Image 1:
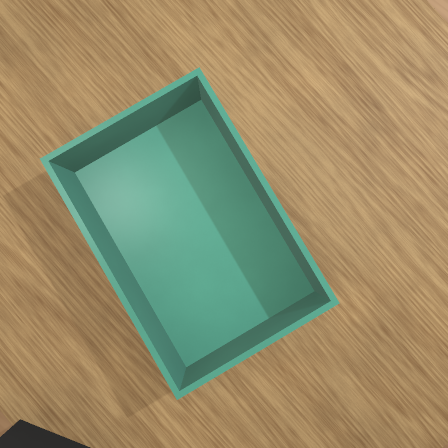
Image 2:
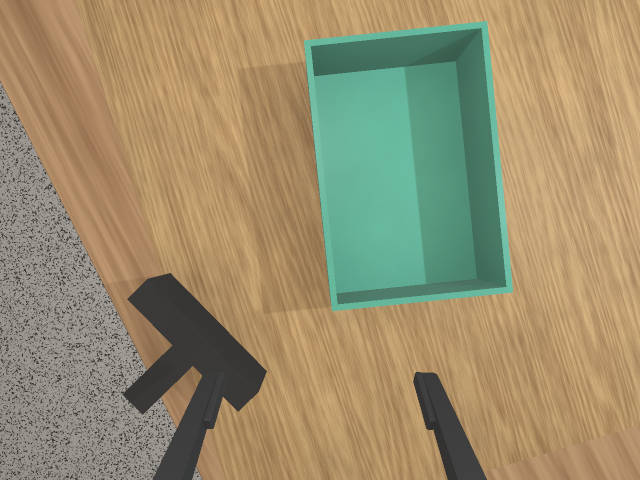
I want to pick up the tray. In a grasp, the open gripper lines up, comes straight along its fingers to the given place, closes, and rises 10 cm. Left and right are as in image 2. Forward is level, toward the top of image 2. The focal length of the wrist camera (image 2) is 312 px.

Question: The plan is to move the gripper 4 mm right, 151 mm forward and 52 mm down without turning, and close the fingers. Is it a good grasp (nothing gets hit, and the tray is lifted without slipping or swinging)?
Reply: No

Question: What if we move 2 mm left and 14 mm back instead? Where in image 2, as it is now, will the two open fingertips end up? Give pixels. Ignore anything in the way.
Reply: (221, 415) and (408, 415)

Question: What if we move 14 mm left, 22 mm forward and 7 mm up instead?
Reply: (180, 319) and (379, 320)
